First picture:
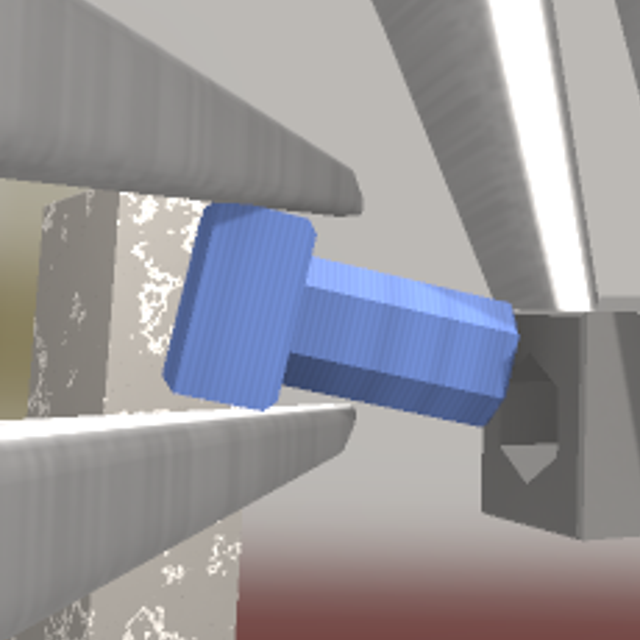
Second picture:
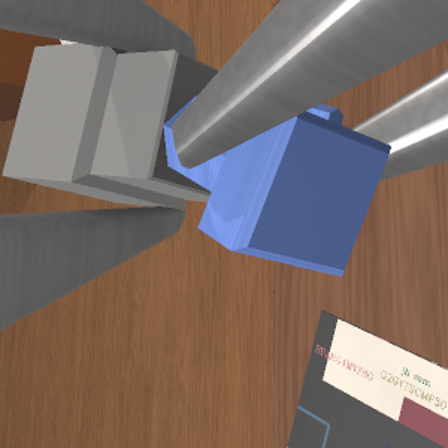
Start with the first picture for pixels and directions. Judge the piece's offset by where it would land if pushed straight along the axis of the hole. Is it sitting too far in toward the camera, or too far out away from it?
Too far out away from it
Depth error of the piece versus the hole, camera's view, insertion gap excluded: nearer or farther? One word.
farther
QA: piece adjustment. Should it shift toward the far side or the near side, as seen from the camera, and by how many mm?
Near side, 1.5 mm
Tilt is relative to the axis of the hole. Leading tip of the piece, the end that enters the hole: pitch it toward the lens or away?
Away
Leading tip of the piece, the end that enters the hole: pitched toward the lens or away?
Toward the lens
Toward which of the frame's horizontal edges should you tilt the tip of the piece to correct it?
Toward the top edge
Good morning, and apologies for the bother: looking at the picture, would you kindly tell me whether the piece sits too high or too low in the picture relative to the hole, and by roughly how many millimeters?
Too high, by 4.7 mm
